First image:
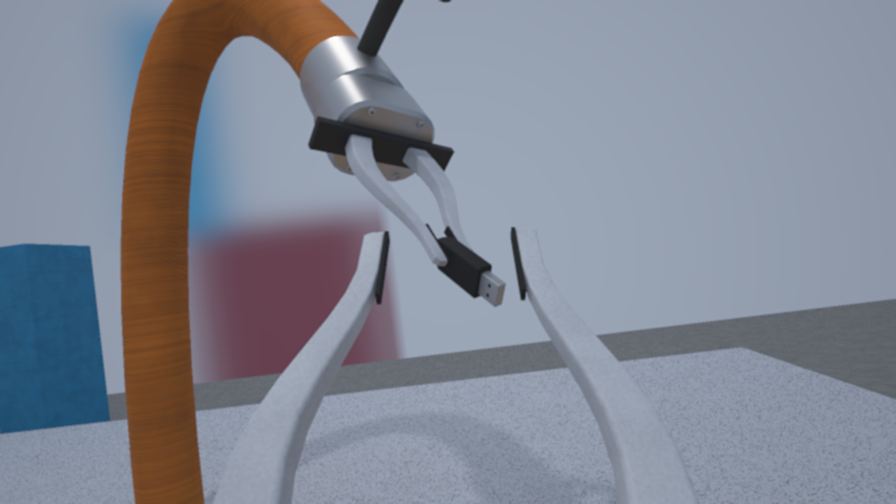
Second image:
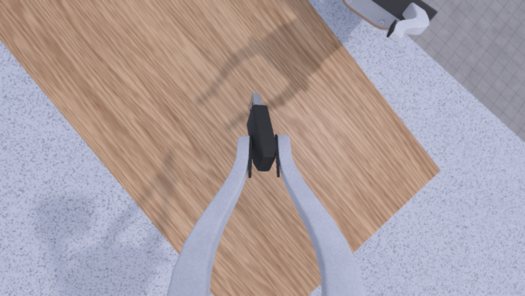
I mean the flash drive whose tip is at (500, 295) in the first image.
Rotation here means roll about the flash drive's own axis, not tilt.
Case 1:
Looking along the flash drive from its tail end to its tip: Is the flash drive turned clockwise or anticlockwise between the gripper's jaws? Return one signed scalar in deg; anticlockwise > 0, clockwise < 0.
-16

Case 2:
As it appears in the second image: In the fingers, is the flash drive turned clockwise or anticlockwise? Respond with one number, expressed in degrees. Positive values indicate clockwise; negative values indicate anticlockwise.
16

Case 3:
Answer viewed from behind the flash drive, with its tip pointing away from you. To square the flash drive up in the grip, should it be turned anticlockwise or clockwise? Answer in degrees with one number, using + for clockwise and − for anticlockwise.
-16

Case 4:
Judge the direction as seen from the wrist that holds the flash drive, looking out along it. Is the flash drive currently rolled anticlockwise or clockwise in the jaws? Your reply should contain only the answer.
clockwise
